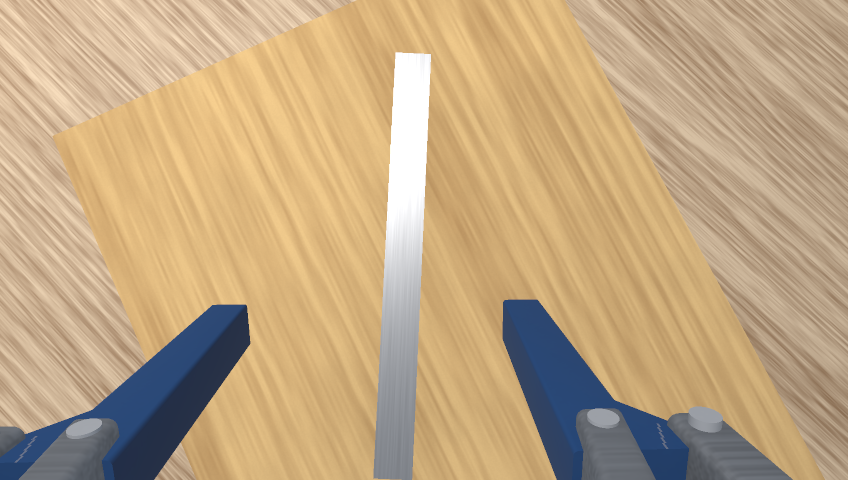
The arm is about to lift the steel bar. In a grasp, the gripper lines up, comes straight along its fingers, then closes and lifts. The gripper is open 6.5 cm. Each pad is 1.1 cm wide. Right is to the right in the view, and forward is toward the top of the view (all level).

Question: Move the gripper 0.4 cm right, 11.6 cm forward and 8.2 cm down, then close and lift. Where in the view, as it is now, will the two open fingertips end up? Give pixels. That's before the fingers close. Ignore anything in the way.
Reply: [325, 43] and [477, 41]

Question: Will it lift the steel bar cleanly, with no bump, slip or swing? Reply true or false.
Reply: false
